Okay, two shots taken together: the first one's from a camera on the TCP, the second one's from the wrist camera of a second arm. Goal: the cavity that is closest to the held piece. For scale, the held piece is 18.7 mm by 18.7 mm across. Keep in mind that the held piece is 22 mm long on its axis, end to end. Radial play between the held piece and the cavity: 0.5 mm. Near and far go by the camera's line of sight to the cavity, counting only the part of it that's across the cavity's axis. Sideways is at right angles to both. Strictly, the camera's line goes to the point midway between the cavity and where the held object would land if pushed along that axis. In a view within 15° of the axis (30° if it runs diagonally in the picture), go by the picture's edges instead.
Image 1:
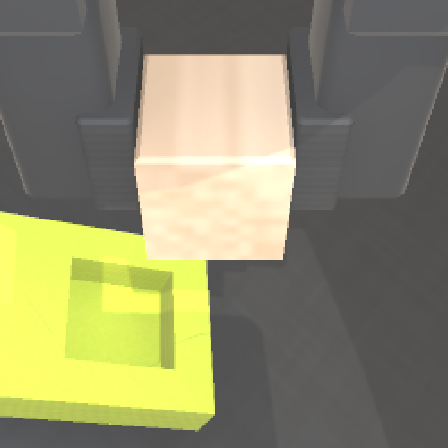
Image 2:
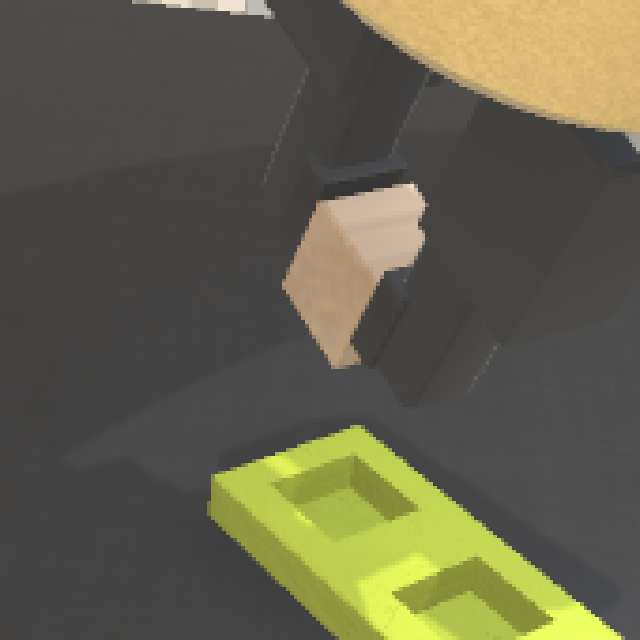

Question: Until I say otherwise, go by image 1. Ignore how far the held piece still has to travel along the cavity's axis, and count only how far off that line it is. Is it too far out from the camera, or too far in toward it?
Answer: Too far out from the camera, 1.9 mm.
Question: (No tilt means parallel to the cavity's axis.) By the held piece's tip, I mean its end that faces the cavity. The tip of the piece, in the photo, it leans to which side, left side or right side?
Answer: right
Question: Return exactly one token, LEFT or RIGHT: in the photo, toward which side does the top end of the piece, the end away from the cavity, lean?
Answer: LEFT
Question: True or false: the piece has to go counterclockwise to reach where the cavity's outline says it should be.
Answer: True.
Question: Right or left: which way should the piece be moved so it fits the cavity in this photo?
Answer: left
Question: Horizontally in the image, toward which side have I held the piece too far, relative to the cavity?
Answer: The right.
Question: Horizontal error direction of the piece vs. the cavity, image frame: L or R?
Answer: R
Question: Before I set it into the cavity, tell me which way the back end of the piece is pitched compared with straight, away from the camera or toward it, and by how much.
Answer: Toward the camera by 10°
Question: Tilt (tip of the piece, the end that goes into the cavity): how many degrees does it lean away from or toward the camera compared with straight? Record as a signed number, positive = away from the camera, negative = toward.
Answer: 10°
